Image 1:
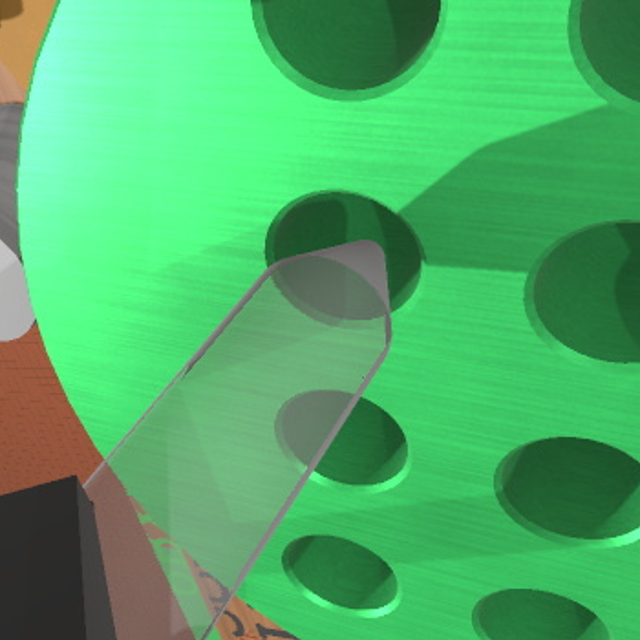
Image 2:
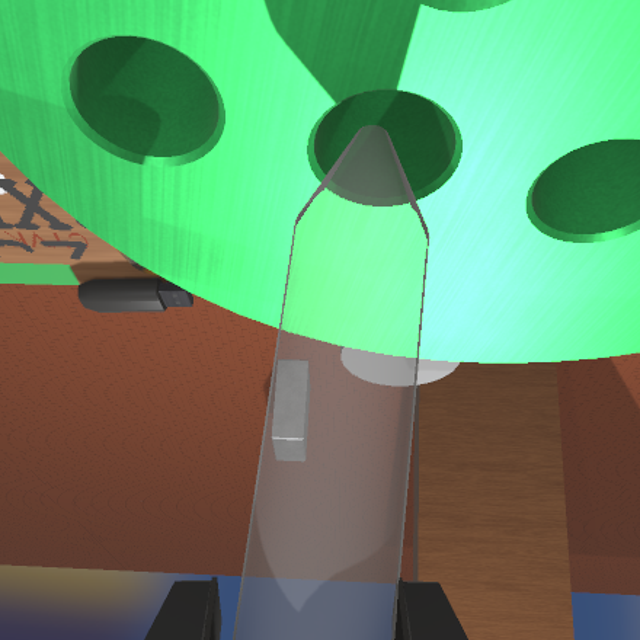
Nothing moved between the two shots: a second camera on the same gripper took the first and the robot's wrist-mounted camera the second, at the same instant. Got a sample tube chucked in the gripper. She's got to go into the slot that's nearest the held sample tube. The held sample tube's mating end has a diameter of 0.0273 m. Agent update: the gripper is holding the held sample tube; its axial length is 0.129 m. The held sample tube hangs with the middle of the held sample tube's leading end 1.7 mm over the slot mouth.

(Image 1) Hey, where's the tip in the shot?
(367, 254)

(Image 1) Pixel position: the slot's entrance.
(342, 263)

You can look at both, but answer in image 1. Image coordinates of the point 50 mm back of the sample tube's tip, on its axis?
(259, 401)

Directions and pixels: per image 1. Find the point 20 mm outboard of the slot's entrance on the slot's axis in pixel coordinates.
(310, 320)

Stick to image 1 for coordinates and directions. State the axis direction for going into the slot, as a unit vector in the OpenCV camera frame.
[0.46, -0.66, 0.59]

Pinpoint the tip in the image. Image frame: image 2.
(372, 136)

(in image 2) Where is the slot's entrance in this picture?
(383, 153)

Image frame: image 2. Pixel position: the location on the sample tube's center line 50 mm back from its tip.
(347, 349)

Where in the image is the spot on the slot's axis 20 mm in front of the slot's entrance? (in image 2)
(381, 227)

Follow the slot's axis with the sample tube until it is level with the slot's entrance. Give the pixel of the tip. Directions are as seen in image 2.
(373, 130)

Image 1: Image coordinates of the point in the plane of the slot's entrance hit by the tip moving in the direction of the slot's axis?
(370, 250)

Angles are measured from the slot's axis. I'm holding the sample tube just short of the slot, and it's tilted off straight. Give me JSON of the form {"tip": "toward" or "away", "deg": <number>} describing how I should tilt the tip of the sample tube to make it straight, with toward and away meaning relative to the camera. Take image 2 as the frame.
{"tip": "away", "deg": 3}

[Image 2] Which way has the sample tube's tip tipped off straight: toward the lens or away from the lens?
Toward the lens, by 3°.

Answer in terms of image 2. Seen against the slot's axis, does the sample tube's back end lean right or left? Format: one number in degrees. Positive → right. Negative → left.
-4

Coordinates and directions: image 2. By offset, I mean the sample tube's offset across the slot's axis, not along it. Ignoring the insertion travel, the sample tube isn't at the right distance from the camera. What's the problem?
It's too close to the camera.

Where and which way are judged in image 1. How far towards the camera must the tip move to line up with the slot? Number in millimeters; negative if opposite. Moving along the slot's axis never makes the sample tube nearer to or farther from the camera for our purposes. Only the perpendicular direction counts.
-5.9

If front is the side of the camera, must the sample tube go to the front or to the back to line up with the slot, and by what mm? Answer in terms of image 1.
To the back, 5.9 mm.
